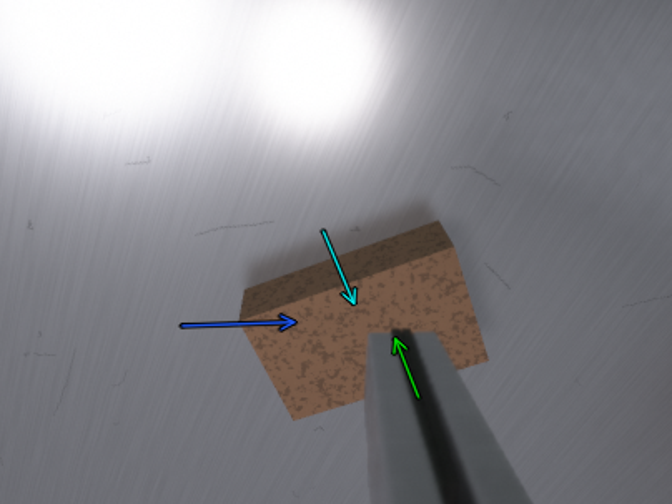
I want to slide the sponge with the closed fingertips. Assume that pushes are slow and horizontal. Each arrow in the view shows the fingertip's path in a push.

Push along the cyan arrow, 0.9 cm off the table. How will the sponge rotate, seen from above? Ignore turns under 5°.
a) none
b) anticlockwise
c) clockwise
a
